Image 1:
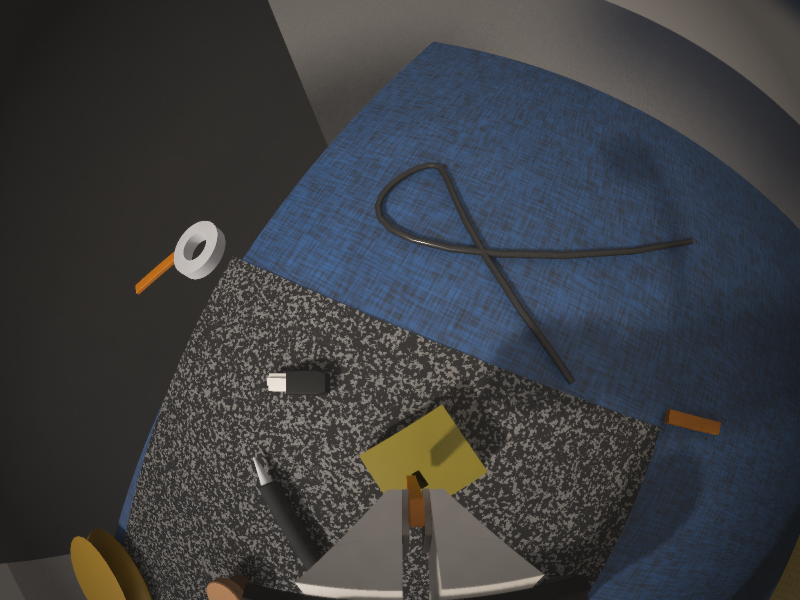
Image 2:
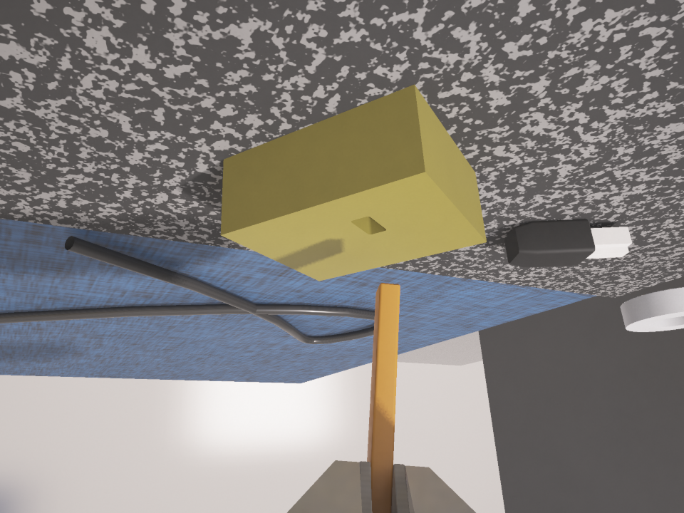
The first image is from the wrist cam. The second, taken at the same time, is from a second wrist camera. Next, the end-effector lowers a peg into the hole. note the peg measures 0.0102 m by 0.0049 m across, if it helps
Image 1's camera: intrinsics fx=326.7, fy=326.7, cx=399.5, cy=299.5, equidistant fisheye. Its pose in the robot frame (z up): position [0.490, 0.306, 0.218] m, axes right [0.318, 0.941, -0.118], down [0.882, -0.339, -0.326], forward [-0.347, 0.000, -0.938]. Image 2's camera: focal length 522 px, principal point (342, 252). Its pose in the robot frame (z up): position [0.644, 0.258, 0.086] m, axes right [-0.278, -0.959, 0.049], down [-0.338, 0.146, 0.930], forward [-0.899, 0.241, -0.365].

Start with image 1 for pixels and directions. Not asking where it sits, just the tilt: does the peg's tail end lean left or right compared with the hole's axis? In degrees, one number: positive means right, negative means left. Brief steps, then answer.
Tip at (410, 484)
50 mm back along its center line: (415, 505)
If it were straight, that would be at (399, 514)
The difference has a component of 16.2 px right
At about 2.76 px/mm, that's 16.2 / 2.76 = 5.9 mm
Its tail end leans asin(5.9 / 50) = 7° that way, so its tip points left
=> 7
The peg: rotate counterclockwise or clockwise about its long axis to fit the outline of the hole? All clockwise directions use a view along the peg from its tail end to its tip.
Counterclockwise
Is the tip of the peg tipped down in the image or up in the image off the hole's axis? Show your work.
Tip at (410, 484)
50 mm back along its center line: (415, 505)
If it were straight, that would be at (399, 514)
The difference has a component of 8.8 px up in the image
At about 2.47 px/mm, that's 8.8 / 2.47 = 3.6 mm
Its tail end leans asin(3.6 / 50) = 4° that way, so its tip points down in the image
=> Down
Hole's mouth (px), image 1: (419, 479)
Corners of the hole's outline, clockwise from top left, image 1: (410, 474), (418, 469), (428, 484), (420, 489)
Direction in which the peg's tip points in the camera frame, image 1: [0.00, 0.40, 0.92]
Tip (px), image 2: (387, 288)
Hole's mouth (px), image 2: (369, 225)
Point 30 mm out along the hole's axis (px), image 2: (377, 343)
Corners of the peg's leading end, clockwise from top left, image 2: (380, 282), (400, 283), (394, 293), (375, 292)
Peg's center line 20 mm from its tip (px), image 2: (383, 371)
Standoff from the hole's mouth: 16.4 mm
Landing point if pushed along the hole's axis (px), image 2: (382, 226)
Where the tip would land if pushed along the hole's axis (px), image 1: (413, 478)
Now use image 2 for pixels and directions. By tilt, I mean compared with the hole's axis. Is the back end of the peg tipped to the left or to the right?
left
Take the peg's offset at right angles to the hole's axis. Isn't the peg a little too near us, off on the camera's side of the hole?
No
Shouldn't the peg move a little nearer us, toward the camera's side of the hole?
Yes
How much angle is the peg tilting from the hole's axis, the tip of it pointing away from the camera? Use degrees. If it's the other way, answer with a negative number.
-3
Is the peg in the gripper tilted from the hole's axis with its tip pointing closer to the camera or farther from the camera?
Closer
